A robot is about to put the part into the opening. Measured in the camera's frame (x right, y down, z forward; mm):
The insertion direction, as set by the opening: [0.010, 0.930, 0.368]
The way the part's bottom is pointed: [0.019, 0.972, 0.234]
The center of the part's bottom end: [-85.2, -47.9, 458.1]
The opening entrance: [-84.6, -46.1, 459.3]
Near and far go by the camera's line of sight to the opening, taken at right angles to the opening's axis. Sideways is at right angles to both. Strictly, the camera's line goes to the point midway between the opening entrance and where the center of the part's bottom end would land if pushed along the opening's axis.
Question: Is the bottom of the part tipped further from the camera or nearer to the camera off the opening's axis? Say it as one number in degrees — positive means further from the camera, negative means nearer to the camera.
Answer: -8
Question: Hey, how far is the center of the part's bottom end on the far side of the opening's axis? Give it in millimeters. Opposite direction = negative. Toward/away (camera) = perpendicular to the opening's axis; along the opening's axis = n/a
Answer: -0.3
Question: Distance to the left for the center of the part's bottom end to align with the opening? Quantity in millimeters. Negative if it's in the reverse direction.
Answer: -0.7
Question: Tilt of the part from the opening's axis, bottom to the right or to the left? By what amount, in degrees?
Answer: Left, 1°
